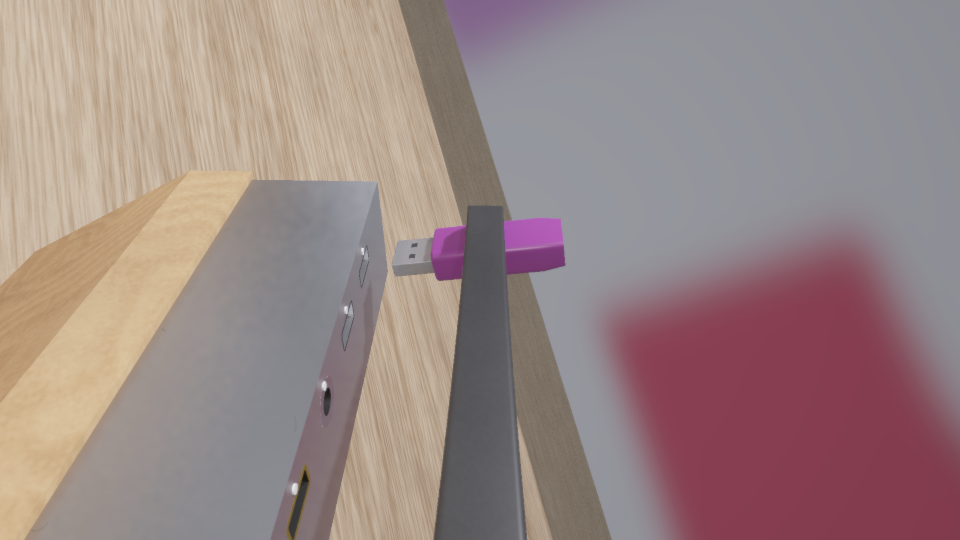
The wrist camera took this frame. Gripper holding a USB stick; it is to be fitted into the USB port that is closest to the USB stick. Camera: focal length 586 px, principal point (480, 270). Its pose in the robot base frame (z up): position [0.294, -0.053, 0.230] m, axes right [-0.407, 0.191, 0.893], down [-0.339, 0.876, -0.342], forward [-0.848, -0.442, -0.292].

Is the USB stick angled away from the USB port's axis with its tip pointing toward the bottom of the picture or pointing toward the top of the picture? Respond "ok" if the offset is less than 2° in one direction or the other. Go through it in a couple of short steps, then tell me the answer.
Tip at (396, 258)
30 mm back along its center line: (496, 248)
If it were straight, that would be at (497, 260)
The difference has a component of 11.3 px toward the top of the picture
At about 3.43 px/mm, that's 11.3 / 3.43 = 3.3 mm
Its back end leans asin(3.3 / 30) = 6° that way, so its tip points toward the bottom of the picture
So: Down
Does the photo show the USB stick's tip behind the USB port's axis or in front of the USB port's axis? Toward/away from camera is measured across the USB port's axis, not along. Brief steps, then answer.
Tip at (396, 258), USB port at (364, 266)
Gap along the axis ≈ 8.9 mm
Pushed straight in, it lands at (366, 258)
Its miss has a component of 1.9 px away from the viewer
Scale that way ≈ 0.69 px/mm
Offset = 1.9 / 0.69 = 2.8 mm
So: Behind
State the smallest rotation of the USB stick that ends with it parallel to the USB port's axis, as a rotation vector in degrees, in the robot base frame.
[-3, -9, 1]
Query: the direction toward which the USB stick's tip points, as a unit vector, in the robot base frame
[0.26, -0.16, -0.95]
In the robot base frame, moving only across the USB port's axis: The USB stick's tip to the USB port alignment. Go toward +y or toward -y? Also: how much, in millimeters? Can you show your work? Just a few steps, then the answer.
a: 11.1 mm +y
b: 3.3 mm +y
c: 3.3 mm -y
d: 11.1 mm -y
Move toward the bottom of the picture ≈ 2.4 mm, along [-0.34, 0.87, -0.36]
Move away from the viewer ≈ -2.7 mm, along [-0.85, -0.45, -0.28]
y: 2.4 × 0.87 + -2.7 × -0.45 = 3.3 mm
So: b
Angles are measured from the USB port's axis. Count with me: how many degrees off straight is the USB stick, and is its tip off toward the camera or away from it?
7 degrees, away from the camera.
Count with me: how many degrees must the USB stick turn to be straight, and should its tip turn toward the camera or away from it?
7 degrees, toward the camera.
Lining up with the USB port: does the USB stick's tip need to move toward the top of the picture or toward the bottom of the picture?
Down
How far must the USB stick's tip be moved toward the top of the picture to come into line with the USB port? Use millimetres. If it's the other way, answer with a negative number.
-2.4
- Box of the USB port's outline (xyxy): [359, 246, 368, 286]
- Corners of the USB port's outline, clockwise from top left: (366, 246), (368, 259), (361, 286), (359, 273)
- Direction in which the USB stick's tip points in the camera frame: [-0.99, 0.09, 0.13]
